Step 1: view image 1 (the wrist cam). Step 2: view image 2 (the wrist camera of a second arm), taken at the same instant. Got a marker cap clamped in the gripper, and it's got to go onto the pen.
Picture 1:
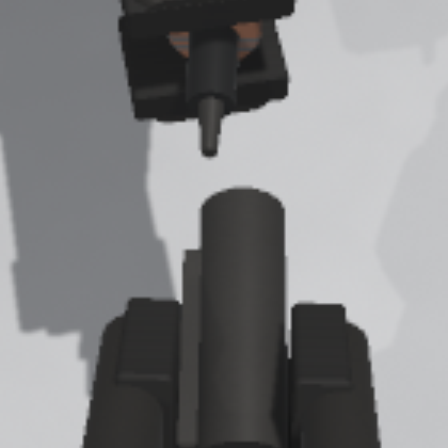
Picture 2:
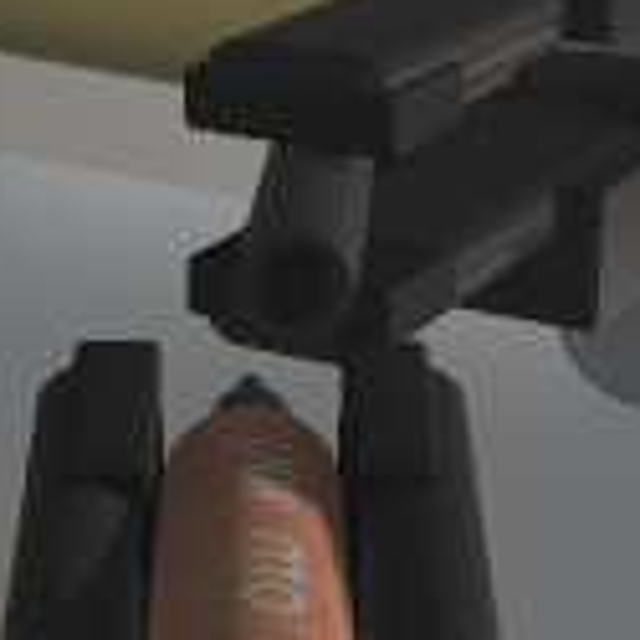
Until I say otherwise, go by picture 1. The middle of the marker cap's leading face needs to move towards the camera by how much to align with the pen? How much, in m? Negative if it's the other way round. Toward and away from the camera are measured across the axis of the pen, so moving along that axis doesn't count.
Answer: -0.0043
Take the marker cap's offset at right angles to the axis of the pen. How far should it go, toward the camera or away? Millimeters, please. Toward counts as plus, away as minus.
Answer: -4.3 mm
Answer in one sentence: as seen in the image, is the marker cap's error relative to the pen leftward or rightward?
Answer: Its error is rightward.
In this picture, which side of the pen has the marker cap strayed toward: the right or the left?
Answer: It has strayed toward the right.
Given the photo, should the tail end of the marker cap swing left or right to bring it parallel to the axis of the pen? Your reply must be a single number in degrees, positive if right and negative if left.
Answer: -1
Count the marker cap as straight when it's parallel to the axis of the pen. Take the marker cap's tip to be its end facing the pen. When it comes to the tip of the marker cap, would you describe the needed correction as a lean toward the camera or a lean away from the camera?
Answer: Toward
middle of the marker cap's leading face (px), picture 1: x=242, y=211
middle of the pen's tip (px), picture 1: x=209, y=153
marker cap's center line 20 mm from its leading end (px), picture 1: x=242, y=327
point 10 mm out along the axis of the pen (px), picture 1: x=206, y=208
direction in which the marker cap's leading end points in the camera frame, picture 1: [0.00, -0.83, 0.56]
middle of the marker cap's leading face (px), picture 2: x=293, y=286
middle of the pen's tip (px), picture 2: x=250, y=385
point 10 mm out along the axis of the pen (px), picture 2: x=250, y=347
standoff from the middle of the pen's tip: 0.0128 m
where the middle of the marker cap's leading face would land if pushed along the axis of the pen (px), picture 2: x=296, y=331
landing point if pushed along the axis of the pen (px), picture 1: x=244, y=139
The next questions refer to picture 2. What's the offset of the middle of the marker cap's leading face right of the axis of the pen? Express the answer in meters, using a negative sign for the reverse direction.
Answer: 0.0044
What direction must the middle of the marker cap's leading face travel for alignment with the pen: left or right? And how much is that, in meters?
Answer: 0.0044 m left
